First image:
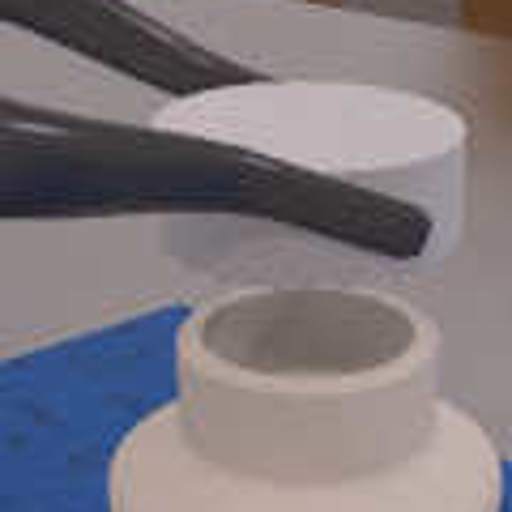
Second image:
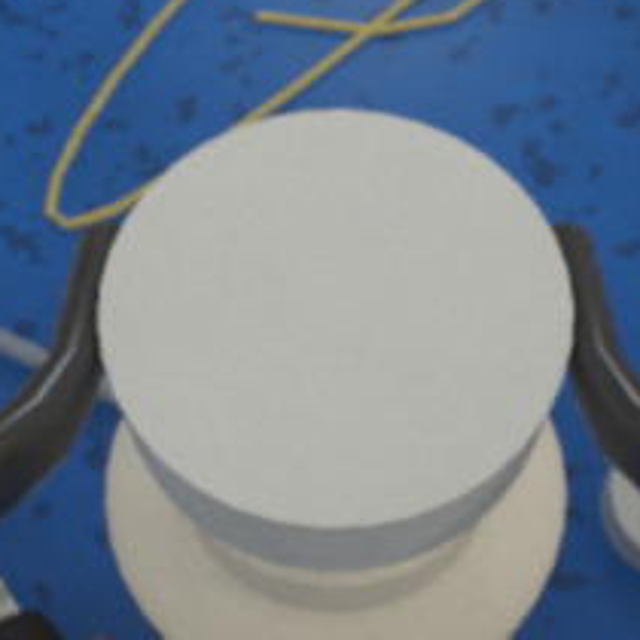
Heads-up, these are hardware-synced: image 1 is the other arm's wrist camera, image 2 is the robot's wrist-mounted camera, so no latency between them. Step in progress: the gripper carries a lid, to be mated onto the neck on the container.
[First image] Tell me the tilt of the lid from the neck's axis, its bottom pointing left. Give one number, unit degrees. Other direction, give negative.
0.0
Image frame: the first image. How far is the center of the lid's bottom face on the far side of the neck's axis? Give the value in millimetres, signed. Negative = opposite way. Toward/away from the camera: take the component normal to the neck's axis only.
0.0
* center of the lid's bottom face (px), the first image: [310, 230]
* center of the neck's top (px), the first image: [309, 330]
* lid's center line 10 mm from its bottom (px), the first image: [310, 156]
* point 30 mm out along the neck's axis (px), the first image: [311, 109]
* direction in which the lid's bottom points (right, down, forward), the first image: [-0.05, 0.93, 0.36]
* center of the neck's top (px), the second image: [335, 424]
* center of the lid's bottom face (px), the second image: [335, 370]
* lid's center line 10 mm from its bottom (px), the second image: [335, 324]
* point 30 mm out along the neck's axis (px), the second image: [335, 292]
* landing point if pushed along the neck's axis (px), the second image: [335, 424]
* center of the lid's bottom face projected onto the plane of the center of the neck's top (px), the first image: [309, 330]
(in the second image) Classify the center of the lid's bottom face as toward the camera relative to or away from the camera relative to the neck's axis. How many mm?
0.0 mm
